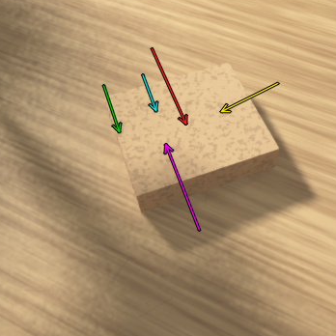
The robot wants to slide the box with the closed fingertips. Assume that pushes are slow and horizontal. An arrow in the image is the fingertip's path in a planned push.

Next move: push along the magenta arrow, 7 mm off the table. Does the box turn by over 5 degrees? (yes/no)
yes

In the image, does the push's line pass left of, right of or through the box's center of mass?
Left of it

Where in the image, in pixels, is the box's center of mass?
(188, 131)
